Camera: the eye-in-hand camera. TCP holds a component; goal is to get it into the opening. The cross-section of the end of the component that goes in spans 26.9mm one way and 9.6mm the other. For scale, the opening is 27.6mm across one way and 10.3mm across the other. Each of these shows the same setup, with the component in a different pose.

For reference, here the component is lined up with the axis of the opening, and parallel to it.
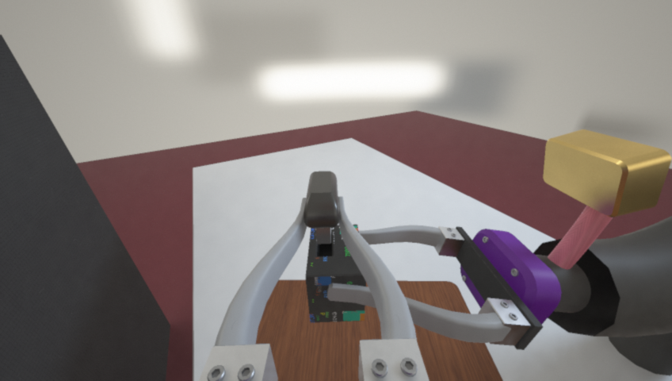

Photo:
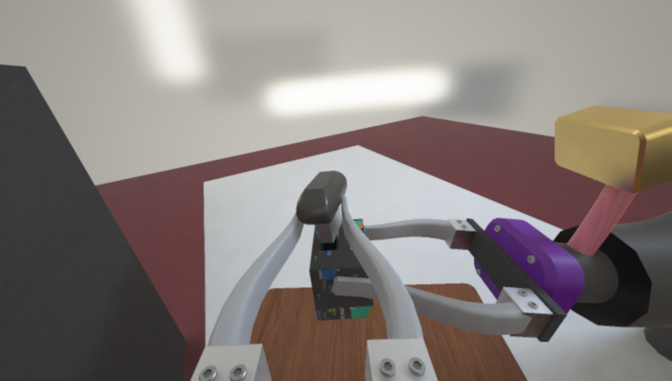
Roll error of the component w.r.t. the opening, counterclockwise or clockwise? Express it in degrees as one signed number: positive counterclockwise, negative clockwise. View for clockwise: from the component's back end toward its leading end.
-14
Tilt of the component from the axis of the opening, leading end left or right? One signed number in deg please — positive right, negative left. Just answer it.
4
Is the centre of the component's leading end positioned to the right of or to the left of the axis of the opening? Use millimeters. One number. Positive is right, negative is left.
2.0
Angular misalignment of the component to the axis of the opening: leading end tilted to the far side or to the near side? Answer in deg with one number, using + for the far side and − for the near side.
-3
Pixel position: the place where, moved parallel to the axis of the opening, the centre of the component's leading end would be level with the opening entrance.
[332, 236]
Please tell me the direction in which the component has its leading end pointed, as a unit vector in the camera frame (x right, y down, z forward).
[0.16, 0.92, 0.36]

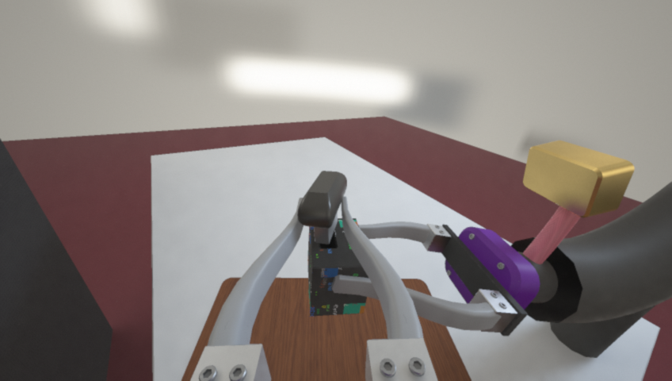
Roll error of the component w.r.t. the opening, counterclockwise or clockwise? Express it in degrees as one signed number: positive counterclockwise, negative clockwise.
-20
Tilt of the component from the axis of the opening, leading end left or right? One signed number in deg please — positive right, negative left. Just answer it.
6
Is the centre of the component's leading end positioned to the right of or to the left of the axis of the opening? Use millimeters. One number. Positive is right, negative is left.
0.0
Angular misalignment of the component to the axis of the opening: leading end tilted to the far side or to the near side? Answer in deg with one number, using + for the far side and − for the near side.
0
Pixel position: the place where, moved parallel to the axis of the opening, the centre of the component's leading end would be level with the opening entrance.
[326, 234]
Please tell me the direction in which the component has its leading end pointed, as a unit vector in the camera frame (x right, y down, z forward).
[0.02, 0.89, 0.46]

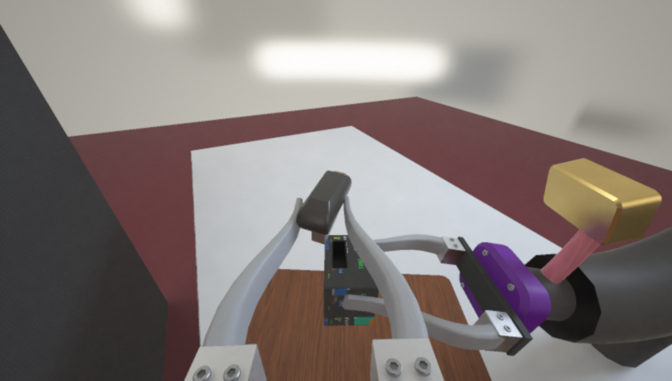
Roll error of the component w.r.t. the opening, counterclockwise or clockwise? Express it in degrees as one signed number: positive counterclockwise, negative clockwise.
-19
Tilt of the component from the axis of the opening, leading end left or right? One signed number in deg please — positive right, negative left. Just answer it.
-3
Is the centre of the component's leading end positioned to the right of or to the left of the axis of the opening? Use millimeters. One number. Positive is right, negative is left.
-11.0
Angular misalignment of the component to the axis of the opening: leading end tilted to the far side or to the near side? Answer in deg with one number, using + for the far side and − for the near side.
5
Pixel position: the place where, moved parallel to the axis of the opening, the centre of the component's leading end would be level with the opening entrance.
[324, 254]
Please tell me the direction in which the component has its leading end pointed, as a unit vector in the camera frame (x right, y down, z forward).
[-0.08, 0.80, 0.59]

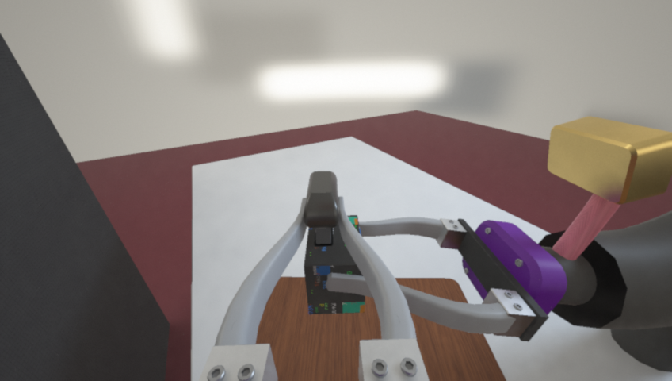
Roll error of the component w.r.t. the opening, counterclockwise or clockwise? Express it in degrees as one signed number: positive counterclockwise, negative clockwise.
0
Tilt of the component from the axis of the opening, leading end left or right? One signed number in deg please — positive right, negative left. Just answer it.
0
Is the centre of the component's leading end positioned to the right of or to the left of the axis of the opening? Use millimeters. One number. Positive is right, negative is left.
0.0
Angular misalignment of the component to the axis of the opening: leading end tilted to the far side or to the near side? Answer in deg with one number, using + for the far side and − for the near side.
0
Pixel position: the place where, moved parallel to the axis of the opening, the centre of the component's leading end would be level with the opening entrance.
[324, 232]
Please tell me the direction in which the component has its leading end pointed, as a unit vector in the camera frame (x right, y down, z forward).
[0.01, 0.89, 0.46]

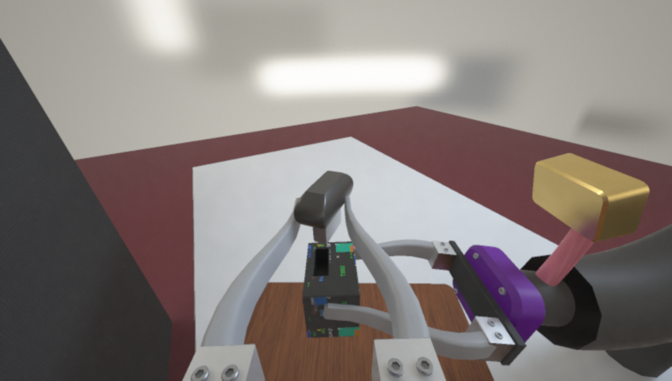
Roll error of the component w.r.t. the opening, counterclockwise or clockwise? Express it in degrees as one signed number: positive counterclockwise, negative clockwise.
-24
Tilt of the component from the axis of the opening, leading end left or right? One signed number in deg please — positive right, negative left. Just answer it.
0
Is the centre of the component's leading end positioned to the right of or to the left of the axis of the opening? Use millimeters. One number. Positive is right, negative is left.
6.1
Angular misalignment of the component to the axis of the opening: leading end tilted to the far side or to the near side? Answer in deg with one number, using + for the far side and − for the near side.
0
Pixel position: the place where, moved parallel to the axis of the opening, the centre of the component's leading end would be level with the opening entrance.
[329, 259]
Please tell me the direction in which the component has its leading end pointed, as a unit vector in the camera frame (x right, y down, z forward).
[0.02, 0.88, 0.47]

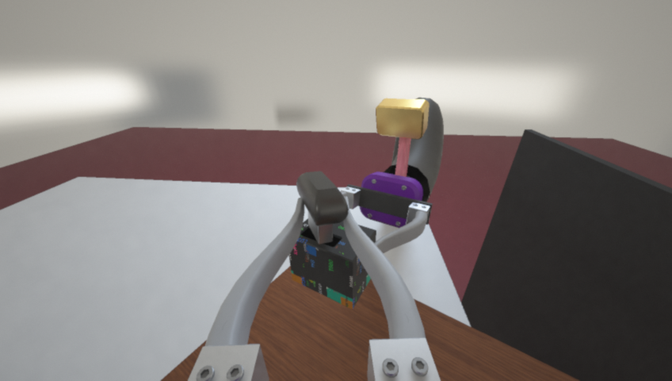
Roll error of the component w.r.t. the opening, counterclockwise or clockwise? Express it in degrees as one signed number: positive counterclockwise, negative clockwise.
-39
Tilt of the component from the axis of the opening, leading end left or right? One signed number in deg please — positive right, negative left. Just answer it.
-3
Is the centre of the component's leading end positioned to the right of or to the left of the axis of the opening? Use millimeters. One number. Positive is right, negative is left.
-0.2
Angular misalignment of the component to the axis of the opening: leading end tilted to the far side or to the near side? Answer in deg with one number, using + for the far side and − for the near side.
-4
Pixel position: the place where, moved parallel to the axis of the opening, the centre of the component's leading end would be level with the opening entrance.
[319, 235]
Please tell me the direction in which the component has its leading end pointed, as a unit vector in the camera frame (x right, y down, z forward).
[-0.02, 0.92, 0.39]

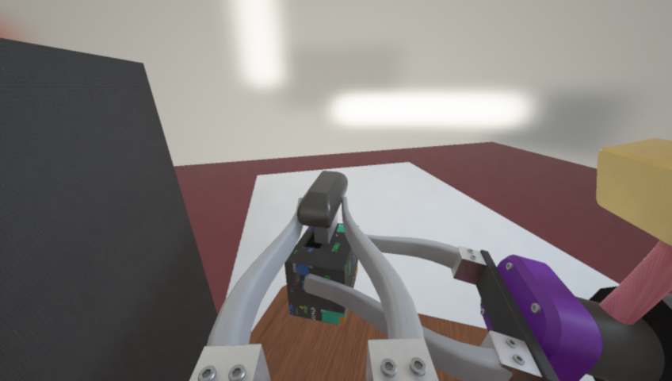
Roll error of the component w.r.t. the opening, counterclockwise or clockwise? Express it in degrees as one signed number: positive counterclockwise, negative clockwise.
0
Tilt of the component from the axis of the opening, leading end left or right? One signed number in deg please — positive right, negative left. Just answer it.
1
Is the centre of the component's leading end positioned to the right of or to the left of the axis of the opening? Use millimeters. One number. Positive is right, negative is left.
6.2
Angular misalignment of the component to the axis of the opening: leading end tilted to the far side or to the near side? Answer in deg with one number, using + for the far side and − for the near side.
6
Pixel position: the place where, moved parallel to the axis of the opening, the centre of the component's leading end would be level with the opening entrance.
[327, 235]
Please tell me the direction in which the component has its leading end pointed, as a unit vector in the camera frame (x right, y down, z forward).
[0.02, 0.89, 0.46]
